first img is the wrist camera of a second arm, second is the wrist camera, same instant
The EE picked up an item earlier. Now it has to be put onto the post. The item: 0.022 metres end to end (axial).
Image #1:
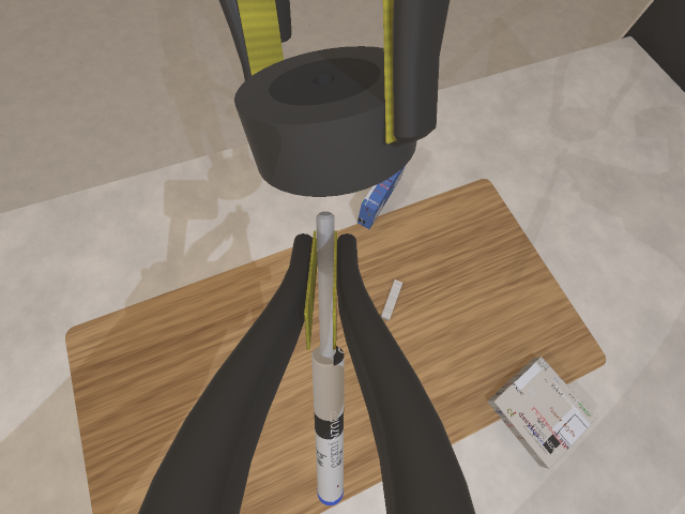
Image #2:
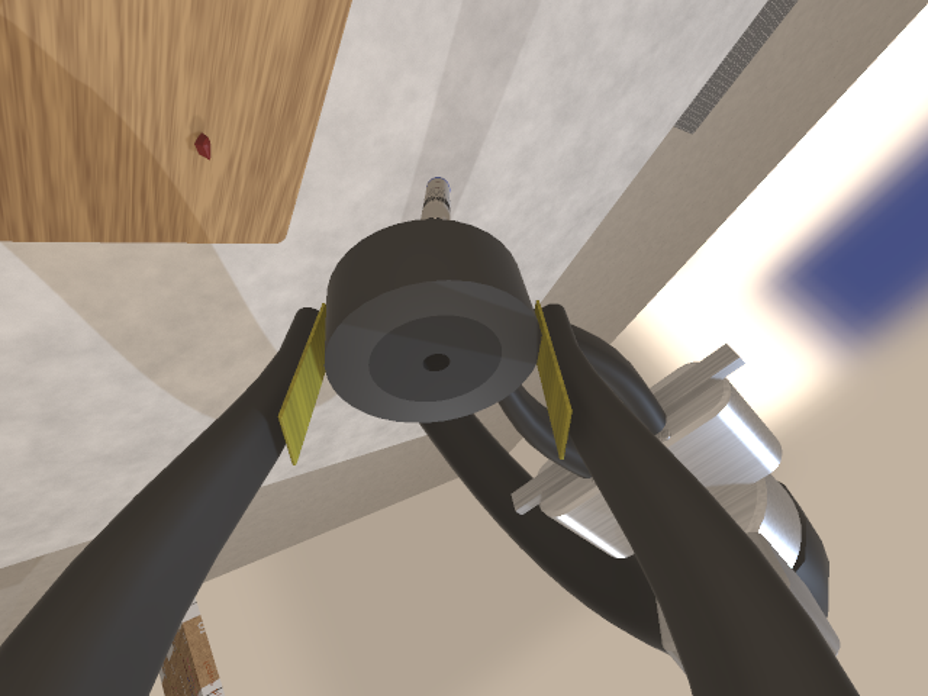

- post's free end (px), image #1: (325, 213)
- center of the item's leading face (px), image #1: (335, 149)
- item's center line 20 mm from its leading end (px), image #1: (325, 86)
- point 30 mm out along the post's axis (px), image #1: (323, 119)
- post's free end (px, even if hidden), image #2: (430, 288)
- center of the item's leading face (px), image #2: (426, 299)
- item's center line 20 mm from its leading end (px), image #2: (435, 356)
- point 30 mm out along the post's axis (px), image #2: (426, 333)
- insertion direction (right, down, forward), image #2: [-0.02, -0.47, 0.88]
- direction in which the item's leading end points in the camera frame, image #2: [-0.16, -0.74, 0.65]
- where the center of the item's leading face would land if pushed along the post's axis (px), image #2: (428, 272)
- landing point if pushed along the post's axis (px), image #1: (335, 209)
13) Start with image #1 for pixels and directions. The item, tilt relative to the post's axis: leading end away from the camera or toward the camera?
away
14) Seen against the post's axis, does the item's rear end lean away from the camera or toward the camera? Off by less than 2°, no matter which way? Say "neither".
toward
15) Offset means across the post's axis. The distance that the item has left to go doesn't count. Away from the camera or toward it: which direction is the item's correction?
Toward the camera.
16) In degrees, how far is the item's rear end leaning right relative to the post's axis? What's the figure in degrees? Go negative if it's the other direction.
-9
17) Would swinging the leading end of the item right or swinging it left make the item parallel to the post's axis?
left
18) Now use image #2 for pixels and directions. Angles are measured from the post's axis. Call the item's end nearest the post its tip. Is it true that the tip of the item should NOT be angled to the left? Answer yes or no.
yes
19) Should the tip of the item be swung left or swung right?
It should be swung right.
